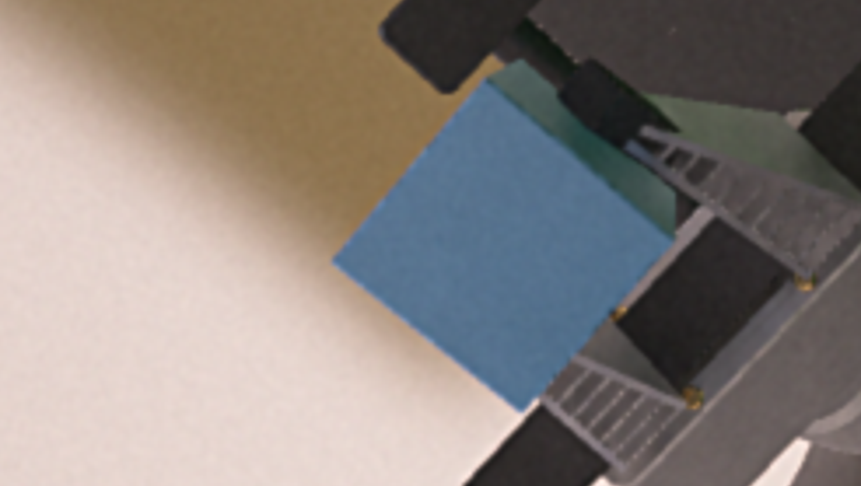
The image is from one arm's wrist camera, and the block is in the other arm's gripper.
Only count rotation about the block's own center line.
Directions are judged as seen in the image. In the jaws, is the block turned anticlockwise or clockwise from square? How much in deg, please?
2 degrees anticlockwise

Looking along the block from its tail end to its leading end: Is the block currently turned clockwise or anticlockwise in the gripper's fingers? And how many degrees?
2 degrees clockwise

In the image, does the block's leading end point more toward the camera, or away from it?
toward
